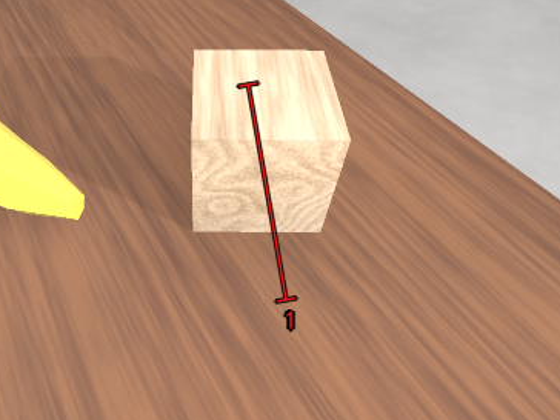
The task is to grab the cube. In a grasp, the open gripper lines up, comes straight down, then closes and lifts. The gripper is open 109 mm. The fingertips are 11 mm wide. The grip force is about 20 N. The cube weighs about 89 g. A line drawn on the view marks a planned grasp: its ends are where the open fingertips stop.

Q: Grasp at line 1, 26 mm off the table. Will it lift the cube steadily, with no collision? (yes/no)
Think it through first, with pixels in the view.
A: Open fingertips: (248, 84) and (286, 299)
Way in: clear.
The fingers overlap it by 27 mm from their tips.
Width at the pads: 52 mm
Once gripped, the pads press on it head-on.
Weight: about 89 g
Center of mass: (257, 141), 0 mm horizontally from the middle of where it's gripped
The pads can hold that.
Answer: yes
